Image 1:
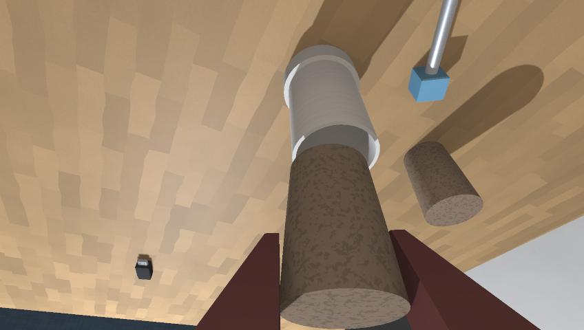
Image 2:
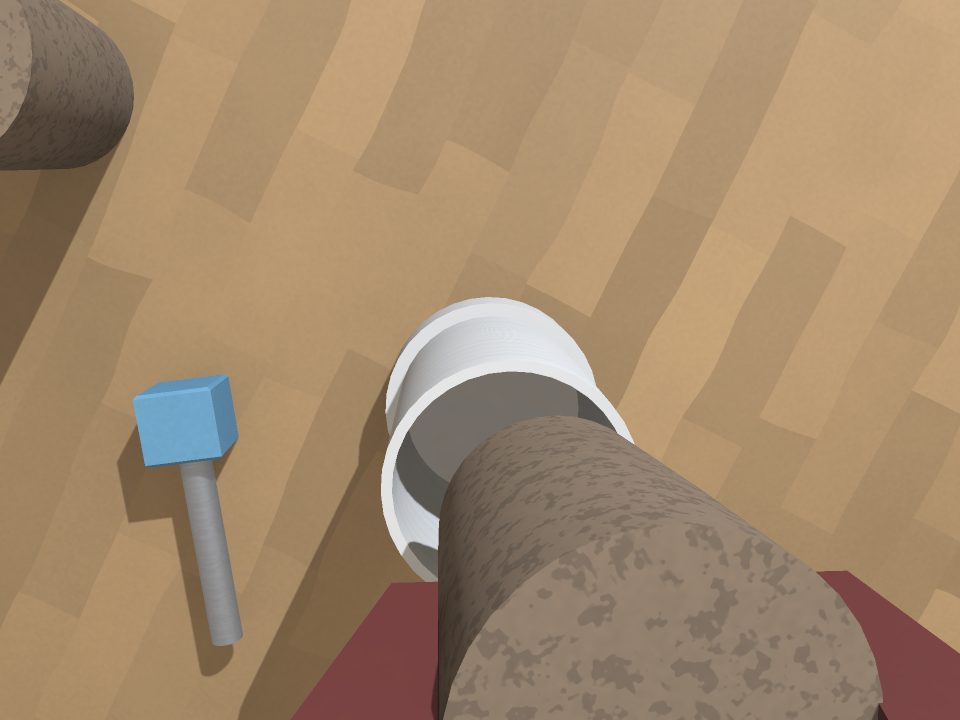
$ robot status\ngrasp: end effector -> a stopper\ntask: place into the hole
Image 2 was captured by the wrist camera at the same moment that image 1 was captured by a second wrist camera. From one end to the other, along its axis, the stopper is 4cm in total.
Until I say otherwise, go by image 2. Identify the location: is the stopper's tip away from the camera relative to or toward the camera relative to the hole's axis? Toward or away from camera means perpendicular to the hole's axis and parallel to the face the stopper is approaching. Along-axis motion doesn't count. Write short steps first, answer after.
Image 2: tip at [553, 528], hole at [511, 488]
Image 1: tip at [328, 171], hole at [335, 156]
Let g be the gap along the axis, d the offset away from image 2's camera, and s the offset to the right in image 2
s ≈ 3.1 mm
In image 2 it looks 4.9 mm out along the axis: 0.31 g + 0.95 d - 0.05 s = 4.9
In image 1 it looks 4.2 mm out along the axis: 0.71 g - 0.71 d = 4.2
Solving: g = 8.5 mm, d = 2.6 mm
So: away
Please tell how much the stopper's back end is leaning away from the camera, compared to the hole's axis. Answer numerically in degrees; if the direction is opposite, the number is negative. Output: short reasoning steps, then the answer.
If it were straight, the stopper would be seen about 21° from end-on
It's seen about 21° from end-on
Its back end leans 21 - 21 = 0°
So: 0
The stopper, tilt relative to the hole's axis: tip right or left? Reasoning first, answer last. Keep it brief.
Tip at [553, 528]
30 mm back along its center line: [626, 666]
If it were straight, that would be at [603, 675]
The difference has a component of 24.2 px right
At about 14.24 px/mm, that's 24.2 / 14.24 = 1.7 mm
Its back end leans asin(1.7 / 30) = 3° that way, so its tip points left
So: left
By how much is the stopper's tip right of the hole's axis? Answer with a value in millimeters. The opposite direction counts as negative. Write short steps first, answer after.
Tip at [553, 528], hole at [511, 488]
Gap along the axis ≈ 8.5 mm
Pushed straight in, it lands at [544, 501]
Its miss has a component of 27.7 px right
Scale that way ≈ 8.96 px/mm
Offset = 27.7 / 8.96 = 3.1 mm
So: 3.1
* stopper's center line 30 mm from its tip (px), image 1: [338, 267]
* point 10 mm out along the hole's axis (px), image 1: [340, 178]
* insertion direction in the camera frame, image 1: [-0.04, -0.71, 0.70]
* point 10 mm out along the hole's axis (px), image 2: [518, 518]
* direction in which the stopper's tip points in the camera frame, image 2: [-0.09, -0.14, 0.99]
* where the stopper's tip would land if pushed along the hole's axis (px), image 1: [325, 153]
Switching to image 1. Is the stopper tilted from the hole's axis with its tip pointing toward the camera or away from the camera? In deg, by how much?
0 degrees
